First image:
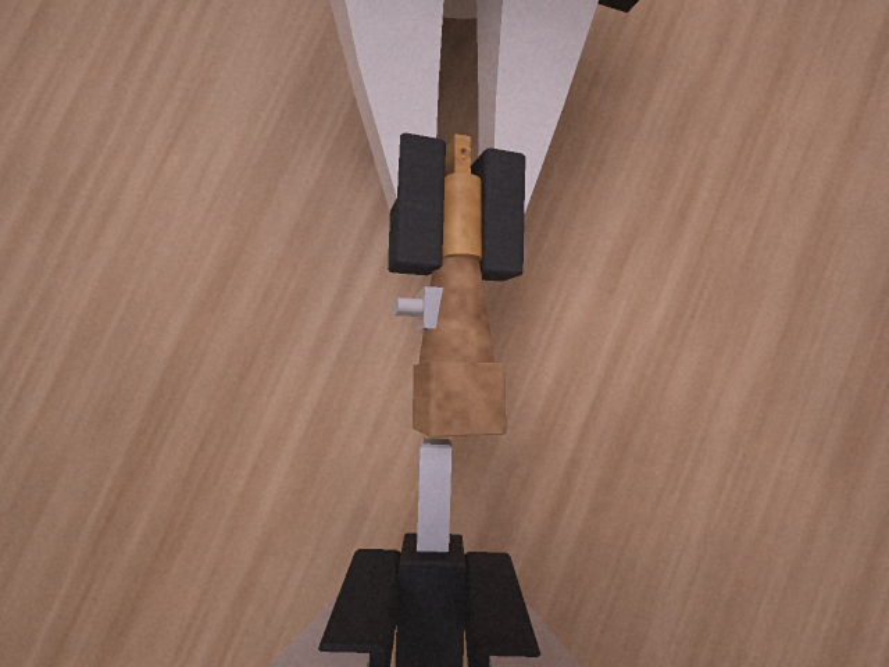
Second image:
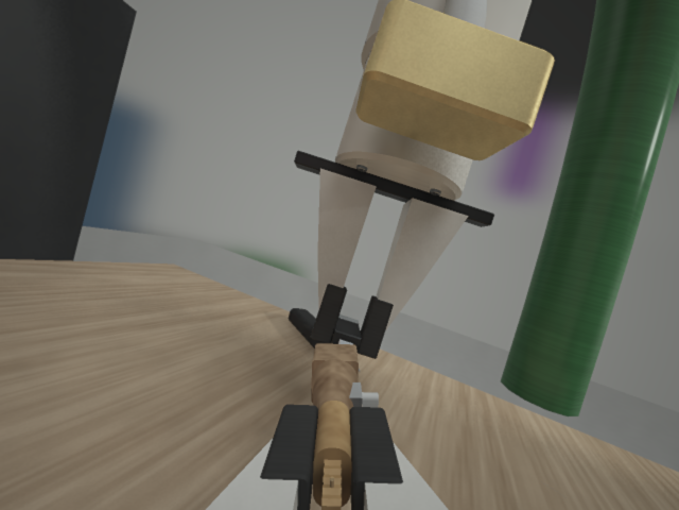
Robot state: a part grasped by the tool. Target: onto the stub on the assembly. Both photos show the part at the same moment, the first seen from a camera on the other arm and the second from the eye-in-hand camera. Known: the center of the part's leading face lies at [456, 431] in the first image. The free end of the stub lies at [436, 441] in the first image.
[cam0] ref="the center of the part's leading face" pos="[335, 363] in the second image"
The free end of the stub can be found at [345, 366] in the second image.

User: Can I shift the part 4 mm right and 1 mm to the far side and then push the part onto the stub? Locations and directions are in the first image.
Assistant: Not yet. That move goes the wrong way. Swing the part's rear end 5° to the near side, pivoting on its leading end. Turn it 16° clockwise, as seen from its rear end. Move the part 4 mm left and 1 mm to the far side. Then push it straight on.
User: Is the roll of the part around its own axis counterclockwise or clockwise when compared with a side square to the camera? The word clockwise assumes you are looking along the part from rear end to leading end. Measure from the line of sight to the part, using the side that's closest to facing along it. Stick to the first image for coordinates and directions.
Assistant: Counterclockwise
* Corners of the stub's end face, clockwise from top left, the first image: [424, 438], [448, 438], [449, 444], [423, 444]
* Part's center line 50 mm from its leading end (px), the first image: [456, 196]
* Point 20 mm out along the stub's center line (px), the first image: [439, 343]
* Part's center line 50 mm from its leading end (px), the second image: [332, 472]
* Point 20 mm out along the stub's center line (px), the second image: [346, 391]
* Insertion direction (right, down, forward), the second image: [0.00, -0.03, 1.00]
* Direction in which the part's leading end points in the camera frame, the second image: [0.00, -0.12, 0.99]
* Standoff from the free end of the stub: 2 mm
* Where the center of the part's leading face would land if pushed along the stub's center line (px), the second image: [335, 360]
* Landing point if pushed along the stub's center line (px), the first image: [456, 442]
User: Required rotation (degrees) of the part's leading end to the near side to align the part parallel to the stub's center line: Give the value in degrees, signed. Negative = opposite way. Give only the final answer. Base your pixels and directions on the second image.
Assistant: -5
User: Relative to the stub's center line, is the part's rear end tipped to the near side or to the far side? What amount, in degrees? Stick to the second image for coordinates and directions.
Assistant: Far side, 5°
